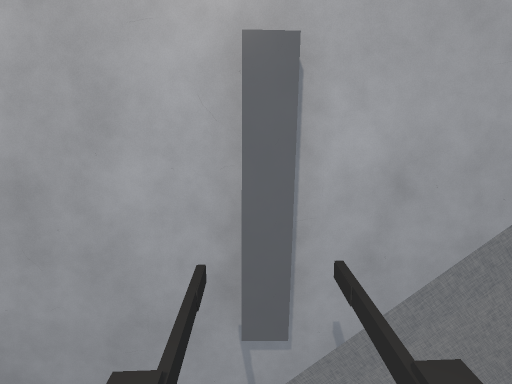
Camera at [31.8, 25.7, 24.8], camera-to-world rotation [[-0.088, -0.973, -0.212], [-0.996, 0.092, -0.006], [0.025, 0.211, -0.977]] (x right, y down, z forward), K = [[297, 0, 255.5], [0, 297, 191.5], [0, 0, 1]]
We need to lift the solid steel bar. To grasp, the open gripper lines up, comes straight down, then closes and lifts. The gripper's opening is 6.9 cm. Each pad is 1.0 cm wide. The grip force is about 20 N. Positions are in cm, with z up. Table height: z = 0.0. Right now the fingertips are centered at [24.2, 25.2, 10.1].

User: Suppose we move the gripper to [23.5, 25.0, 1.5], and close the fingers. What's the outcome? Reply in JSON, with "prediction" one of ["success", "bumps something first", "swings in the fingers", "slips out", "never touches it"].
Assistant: {"prediction": "swings in the fingers"}

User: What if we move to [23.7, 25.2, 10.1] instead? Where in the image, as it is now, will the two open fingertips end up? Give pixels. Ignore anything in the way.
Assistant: [207, 281] and [334, 278]

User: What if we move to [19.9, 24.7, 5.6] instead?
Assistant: [229, 297] and [325, 294]

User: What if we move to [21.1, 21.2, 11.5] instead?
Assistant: [289, 333] and [421, 328]

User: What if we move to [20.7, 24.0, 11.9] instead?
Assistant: [234, 352] and [370, 347]

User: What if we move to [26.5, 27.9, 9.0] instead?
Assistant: [156, 229] and [279, 226]

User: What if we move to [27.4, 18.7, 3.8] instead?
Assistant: [302, 182] and [396, 180]

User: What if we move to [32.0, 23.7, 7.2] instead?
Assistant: [222, 122] and [341, 120]

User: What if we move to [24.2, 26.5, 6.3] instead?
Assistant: [195, 247] and [299, 244]
